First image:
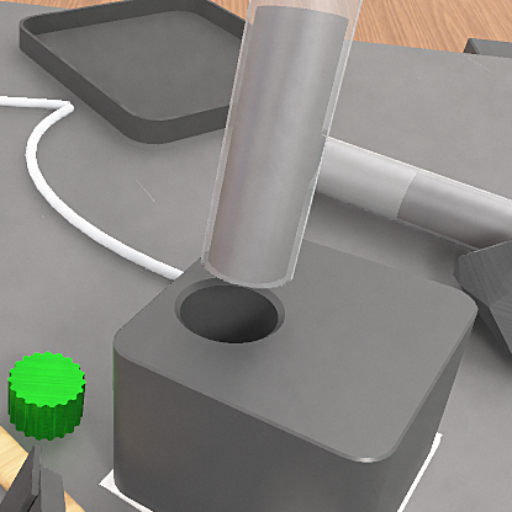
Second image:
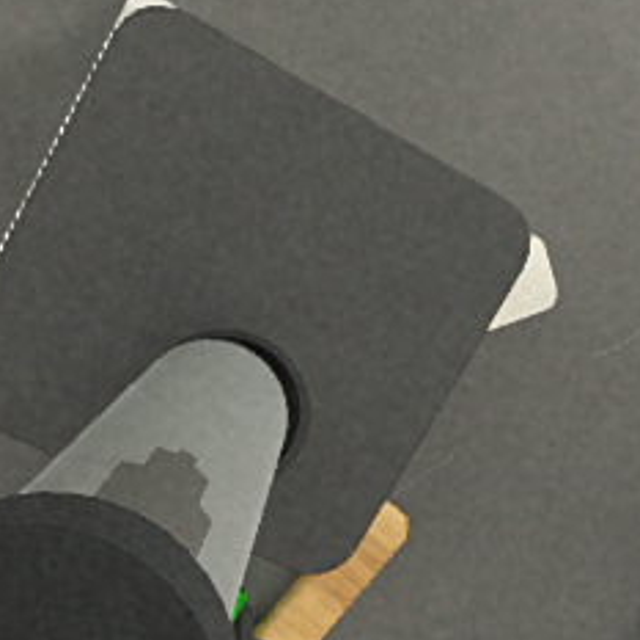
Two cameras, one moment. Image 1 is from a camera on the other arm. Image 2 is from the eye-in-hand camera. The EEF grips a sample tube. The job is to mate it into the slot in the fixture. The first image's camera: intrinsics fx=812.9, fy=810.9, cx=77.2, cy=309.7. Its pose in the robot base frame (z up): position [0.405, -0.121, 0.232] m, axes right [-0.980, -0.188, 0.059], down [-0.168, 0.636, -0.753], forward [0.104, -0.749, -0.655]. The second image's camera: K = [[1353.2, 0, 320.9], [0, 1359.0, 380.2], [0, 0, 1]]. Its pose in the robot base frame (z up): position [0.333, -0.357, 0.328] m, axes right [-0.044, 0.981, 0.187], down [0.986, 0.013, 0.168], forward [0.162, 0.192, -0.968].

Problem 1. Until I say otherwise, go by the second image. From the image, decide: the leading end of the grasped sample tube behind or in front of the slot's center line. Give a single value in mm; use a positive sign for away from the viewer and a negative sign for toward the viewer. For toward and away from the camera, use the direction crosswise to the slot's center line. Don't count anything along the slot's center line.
-4.6
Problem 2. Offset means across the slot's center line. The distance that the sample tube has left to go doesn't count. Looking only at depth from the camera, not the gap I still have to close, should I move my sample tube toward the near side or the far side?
Toward the far side.
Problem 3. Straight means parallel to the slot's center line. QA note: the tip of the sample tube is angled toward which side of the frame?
Right
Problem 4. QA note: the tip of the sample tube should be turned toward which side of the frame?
Left
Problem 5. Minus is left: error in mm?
-2.3 mm
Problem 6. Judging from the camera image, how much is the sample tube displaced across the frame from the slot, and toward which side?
2.3 mm toward the left
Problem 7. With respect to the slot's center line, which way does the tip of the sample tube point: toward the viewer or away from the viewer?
away
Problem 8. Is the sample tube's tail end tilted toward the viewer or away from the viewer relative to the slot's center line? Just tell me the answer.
toward
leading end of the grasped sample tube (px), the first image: (246, 269)
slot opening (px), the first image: (229, 308)
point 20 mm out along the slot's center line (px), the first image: (234, 256)
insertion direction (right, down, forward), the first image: [0.03, 0.80, 0.60]
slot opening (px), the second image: (223, 415)
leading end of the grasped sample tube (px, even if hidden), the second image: (211, 415)
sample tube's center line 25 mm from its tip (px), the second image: (194, 443)
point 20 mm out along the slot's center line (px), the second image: (230, 447)
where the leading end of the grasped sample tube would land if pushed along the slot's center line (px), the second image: (207, 395)
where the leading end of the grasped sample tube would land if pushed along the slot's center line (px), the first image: (242, 303)
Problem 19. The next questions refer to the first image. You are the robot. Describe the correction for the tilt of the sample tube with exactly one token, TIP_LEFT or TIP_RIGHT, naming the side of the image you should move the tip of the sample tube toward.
TIP_RIGHT
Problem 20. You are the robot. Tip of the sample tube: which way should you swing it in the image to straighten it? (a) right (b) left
a
